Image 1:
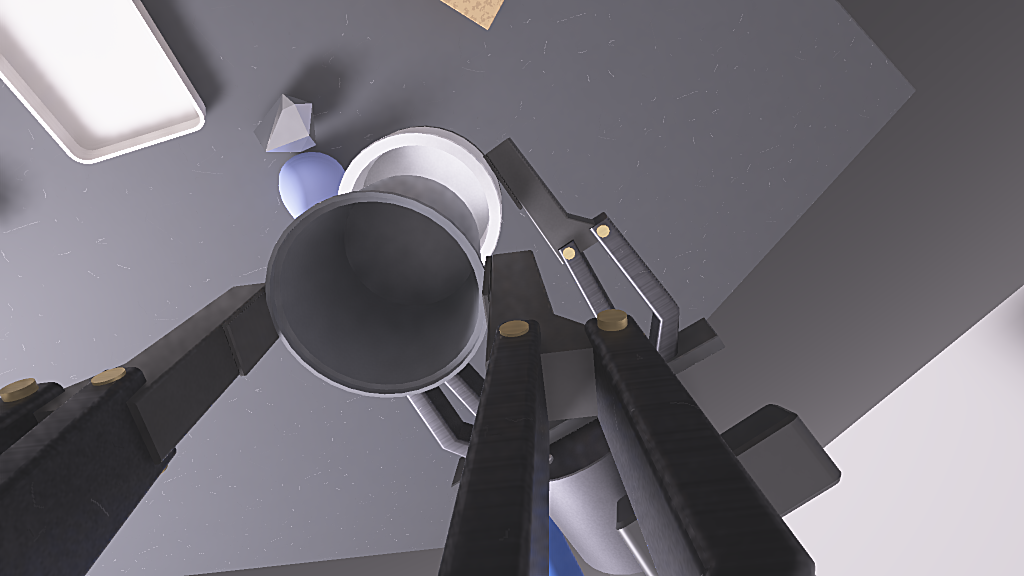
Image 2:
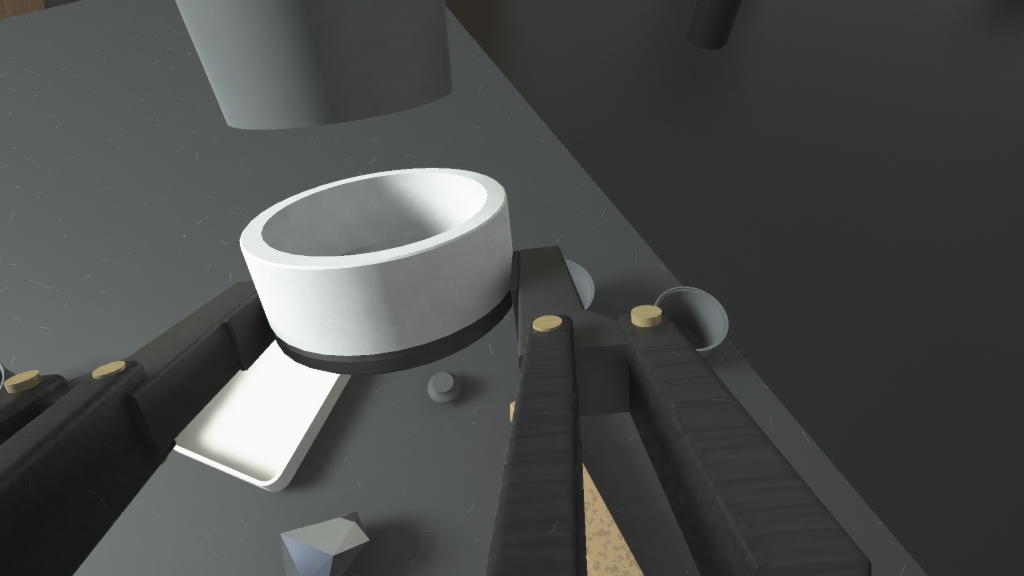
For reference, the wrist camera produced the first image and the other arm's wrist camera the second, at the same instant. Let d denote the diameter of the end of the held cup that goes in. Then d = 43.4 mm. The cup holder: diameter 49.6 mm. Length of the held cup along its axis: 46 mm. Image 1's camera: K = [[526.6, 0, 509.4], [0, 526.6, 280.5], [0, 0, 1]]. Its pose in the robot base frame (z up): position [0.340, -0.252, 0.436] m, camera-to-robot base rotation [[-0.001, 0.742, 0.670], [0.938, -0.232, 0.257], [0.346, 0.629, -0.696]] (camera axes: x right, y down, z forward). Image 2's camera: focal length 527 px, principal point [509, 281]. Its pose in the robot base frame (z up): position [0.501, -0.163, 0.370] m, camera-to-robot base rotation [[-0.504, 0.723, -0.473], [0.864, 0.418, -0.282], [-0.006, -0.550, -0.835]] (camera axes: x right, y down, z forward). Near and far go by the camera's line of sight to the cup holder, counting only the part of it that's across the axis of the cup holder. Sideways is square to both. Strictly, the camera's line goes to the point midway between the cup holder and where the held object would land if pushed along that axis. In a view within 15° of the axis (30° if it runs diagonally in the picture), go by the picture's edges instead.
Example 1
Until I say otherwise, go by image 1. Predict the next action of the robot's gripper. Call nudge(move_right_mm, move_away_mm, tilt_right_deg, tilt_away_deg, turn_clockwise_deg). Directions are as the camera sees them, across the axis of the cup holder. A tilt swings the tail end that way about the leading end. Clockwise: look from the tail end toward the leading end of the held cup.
nudge(-2.1, -2.0, 0, 0, 0)
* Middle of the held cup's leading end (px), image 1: [411, 244]
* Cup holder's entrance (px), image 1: [419, 216]
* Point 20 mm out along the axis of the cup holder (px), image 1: [409, 232]
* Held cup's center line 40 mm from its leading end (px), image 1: [384, 292]
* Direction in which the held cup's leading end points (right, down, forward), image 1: [-0.01, -0.36, 0.93]
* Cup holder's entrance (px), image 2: [377, 207]
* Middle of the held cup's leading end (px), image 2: [344, 102]
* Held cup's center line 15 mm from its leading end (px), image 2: [324, 18]
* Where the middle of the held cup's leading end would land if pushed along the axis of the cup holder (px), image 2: [370, 212]
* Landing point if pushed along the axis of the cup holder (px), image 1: [422, 224]
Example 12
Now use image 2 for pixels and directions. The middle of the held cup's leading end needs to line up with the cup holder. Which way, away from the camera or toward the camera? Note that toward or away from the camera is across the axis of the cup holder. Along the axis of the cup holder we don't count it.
Away
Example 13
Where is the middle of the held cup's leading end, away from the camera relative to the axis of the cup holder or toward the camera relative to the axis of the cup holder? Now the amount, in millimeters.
Toward, 2.3 mm
